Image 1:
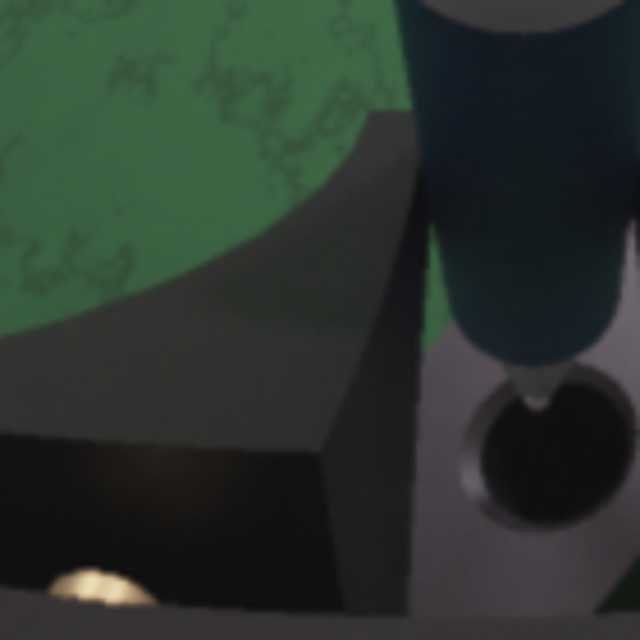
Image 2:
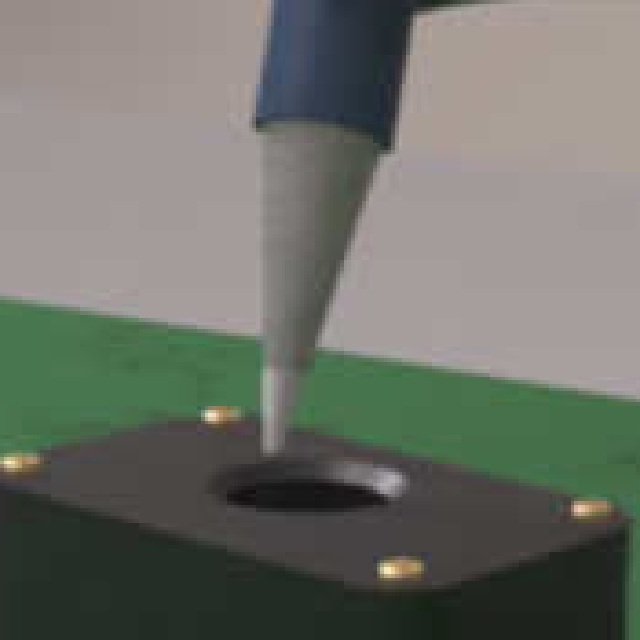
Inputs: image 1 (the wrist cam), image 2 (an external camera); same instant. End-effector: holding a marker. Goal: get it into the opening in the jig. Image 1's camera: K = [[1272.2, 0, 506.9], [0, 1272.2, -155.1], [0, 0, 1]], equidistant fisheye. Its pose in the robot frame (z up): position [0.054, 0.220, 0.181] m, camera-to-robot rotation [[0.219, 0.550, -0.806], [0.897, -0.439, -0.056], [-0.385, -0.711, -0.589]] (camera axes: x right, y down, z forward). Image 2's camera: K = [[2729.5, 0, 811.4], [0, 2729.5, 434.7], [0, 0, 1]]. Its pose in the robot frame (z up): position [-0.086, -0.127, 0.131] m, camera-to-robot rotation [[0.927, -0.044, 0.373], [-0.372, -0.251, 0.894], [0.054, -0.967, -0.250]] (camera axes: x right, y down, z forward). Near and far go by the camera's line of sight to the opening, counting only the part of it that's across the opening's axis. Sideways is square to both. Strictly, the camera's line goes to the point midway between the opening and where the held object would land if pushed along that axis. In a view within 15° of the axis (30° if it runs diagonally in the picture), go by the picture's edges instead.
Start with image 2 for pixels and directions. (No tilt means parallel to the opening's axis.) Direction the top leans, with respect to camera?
Away from the camera.
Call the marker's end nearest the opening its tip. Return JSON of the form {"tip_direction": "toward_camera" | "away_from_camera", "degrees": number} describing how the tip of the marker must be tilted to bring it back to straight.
{"tip_direction": "away_from_camera", "degrees": 21}
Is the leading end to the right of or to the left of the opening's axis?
Left
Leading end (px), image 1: (537, 403)
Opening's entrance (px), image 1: (547, 445)
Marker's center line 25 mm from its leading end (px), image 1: (535, 334)
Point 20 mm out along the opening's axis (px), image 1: (482, 381)
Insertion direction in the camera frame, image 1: [0.38, 0.71, 0.59]
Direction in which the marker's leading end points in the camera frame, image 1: [0.03, 0.68, 0.74]
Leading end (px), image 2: (272, 453)
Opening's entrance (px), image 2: (307, 485)
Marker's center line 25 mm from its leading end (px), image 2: (305, 247)
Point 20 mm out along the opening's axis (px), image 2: (309, 321)
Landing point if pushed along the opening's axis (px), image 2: (271, 484)
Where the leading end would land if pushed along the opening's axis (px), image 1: (548, 415)
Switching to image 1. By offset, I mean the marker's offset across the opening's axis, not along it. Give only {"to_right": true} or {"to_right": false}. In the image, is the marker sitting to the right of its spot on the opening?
{"to_right": true}
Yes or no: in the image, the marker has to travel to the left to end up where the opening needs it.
Yes
